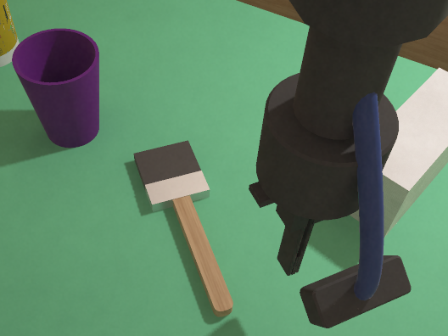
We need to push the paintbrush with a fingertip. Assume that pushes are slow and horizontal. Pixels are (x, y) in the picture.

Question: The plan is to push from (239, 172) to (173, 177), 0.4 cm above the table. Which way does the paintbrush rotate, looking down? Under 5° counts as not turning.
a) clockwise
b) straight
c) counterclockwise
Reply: c
